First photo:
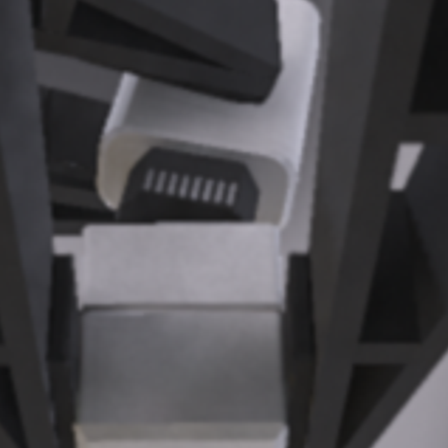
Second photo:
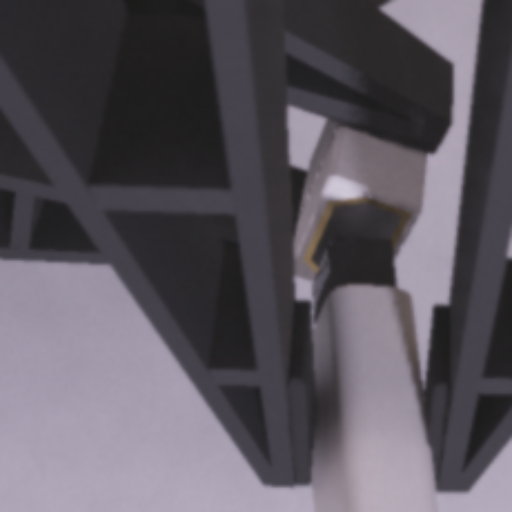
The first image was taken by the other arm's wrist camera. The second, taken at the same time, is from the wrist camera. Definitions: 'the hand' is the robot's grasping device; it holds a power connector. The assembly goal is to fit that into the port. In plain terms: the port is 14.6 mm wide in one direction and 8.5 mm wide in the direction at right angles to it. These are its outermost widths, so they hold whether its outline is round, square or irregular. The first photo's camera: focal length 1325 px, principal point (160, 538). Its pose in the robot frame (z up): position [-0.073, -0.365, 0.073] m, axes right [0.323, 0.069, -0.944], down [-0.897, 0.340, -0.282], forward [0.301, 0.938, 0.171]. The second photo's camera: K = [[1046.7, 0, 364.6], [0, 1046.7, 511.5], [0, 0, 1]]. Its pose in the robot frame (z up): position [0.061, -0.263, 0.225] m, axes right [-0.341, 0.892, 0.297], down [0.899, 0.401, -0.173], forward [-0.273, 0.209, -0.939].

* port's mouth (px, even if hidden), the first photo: (180, 264)
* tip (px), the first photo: (182, 232)
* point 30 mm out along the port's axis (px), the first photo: (180, 50)
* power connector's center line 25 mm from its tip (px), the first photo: (214, 106)
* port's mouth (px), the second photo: (352, 244)
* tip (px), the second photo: (348, 267)
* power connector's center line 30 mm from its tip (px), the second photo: (369, 482)
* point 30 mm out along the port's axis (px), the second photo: (325, 425)
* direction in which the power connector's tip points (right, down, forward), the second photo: [-0.09, -0.94, 0.33]
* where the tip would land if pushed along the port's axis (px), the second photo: (351, 245)
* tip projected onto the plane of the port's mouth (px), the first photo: (182, 264)
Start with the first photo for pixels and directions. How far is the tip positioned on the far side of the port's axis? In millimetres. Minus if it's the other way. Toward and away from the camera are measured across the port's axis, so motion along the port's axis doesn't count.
0.0
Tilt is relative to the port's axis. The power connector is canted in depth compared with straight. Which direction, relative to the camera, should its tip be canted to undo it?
Away from the camera
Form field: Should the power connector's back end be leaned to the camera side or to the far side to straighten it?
The back end should be leaned 14.8° to the camera side.
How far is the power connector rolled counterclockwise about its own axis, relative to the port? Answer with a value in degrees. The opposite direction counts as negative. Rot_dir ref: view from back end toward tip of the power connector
5.4
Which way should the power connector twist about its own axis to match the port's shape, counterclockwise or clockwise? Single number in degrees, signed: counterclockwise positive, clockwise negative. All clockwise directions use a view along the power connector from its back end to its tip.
-5.4
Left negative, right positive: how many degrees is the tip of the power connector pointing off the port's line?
-8.5°
